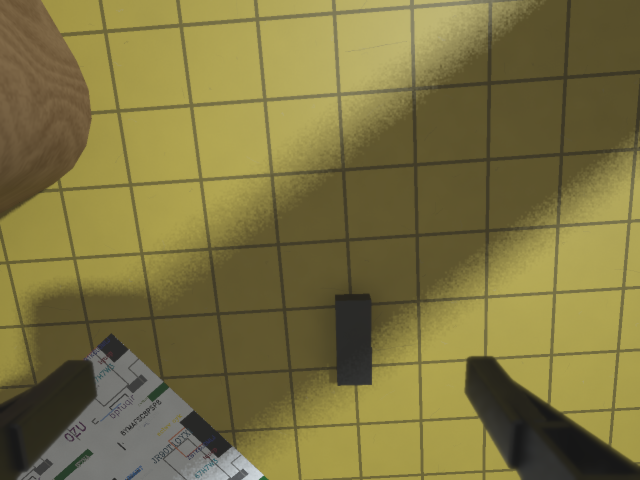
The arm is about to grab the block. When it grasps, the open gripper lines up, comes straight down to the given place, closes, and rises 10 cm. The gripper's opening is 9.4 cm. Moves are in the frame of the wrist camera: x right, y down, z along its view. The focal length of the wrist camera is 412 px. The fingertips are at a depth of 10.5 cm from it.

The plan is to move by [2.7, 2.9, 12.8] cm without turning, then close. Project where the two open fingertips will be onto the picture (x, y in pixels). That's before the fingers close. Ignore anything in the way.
[267, 353] and [433, 351]

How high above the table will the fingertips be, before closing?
1.8 cm

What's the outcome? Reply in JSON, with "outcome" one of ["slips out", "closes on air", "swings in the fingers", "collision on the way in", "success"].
{"outcome": "closes on air"}

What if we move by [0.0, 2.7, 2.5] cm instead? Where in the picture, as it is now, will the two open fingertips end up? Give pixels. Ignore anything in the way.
[139, 436] and [436, 434]

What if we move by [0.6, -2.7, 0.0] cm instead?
[121, 272] and [490, 267]

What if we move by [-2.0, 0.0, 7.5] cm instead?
[143, 320] and [357, 318]
